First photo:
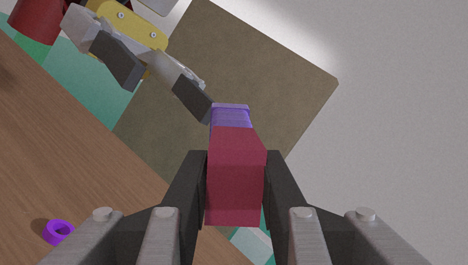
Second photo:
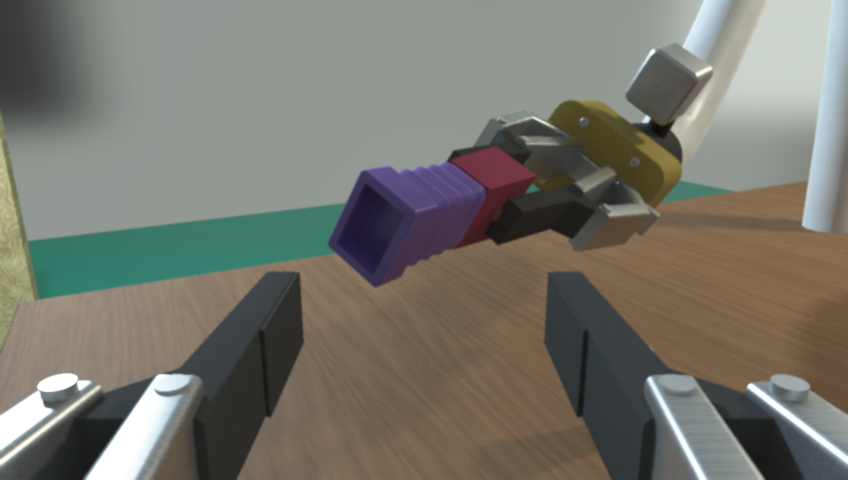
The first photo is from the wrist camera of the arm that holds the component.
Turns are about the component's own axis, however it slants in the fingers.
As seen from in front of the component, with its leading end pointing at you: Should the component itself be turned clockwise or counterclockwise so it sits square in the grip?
Clockwise
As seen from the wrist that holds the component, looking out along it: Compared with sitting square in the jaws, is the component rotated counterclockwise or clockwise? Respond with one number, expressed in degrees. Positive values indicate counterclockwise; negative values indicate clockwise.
-4
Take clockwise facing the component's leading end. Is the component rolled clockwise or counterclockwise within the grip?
Counterclockwise
